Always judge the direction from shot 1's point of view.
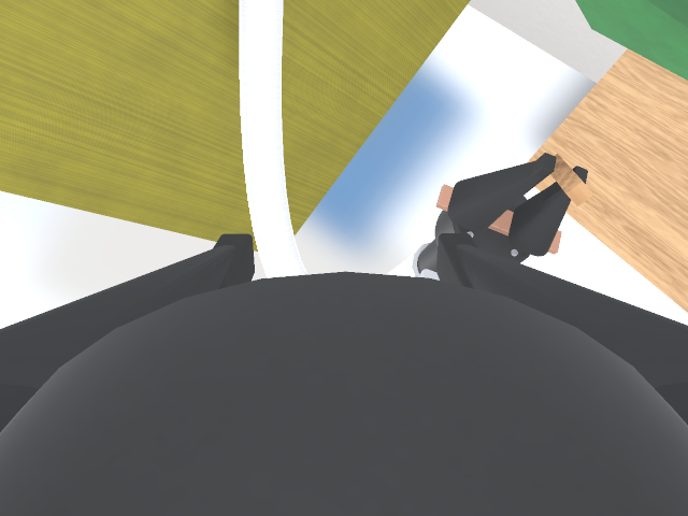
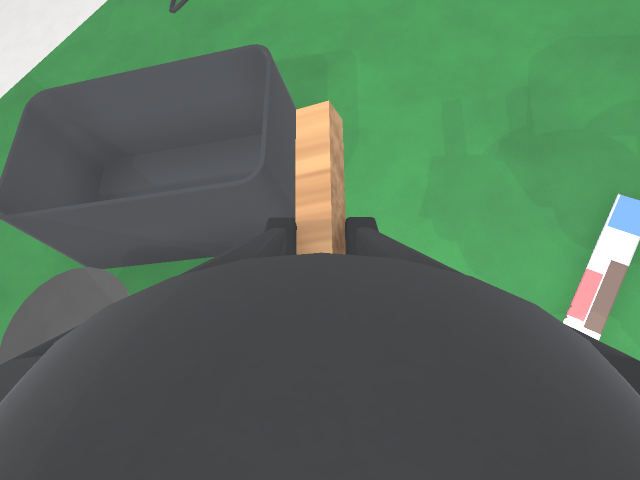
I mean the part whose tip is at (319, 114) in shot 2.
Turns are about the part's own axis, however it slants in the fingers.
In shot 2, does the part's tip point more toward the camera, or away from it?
away
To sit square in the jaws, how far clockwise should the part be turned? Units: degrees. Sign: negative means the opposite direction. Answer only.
-24
